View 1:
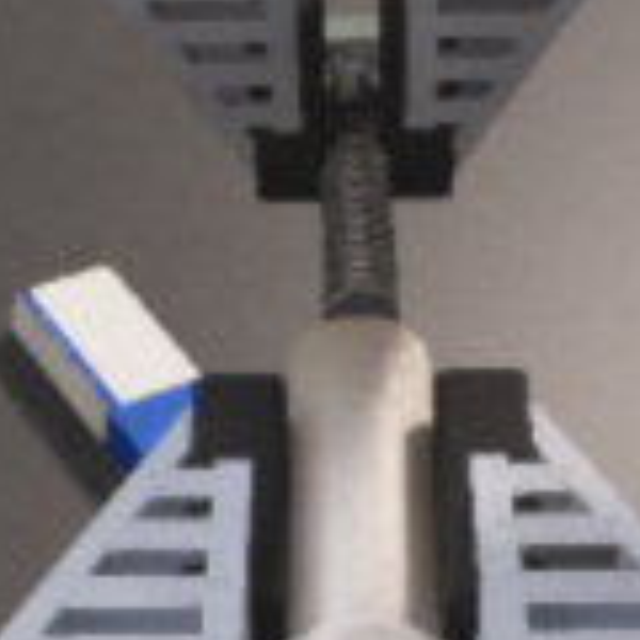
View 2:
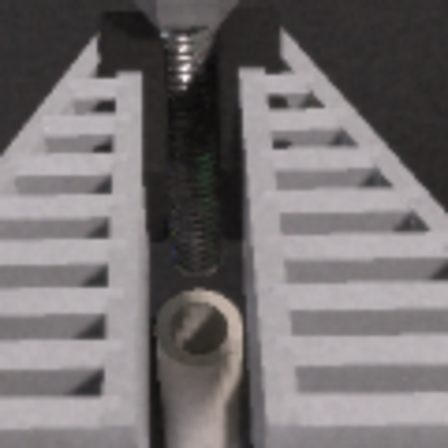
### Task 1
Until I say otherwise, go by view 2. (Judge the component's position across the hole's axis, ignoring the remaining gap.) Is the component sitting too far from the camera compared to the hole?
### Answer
Yes
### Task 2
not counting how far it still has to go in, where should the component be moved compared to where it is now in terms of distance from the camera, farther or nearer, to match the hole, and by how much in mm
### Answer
nearer, 3.9 mm
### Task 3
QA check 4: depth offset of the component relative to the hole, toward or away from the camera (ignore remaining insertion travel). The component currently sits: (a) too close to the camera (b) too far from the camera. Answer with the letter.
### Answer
b
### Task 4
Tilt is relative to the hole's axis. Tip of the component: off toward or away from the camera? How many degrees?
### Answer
Toward, 8°
